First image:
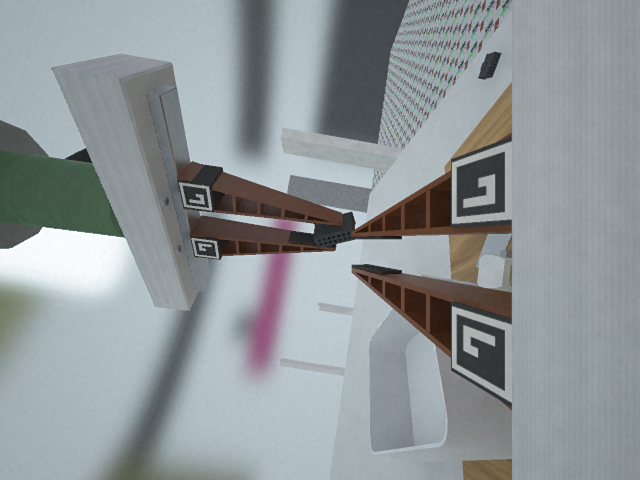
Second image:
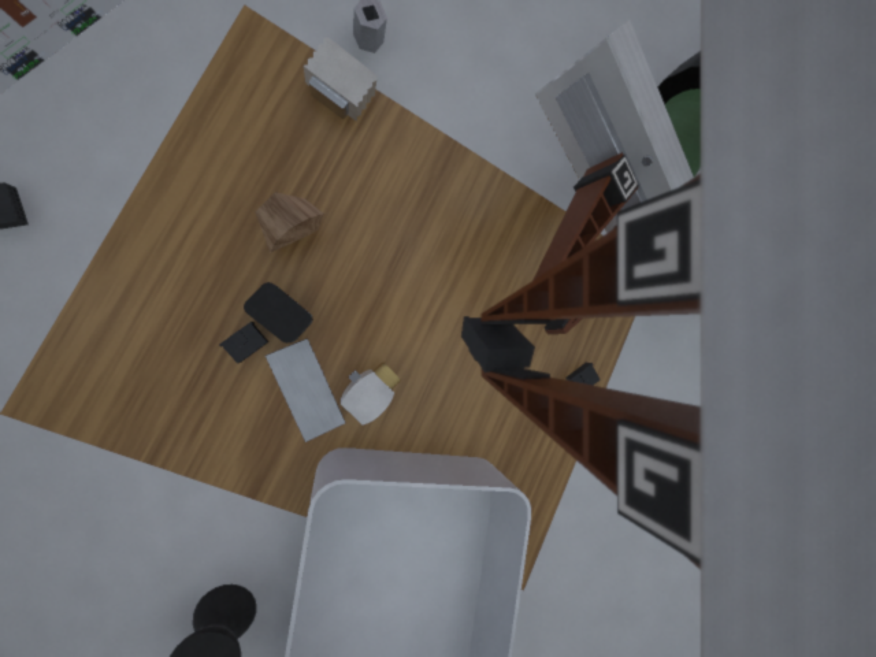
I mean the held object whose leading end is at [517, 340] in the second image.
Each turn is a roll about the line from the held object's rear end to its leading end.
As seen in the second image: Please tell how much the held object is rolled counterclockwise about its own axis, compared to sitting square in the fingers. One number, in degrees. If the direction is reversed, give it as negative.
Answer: -28

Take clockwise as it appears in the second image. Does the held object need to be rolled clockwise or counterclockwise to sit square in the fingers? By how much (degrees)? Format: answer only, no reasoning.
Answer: 28° counterclockwise
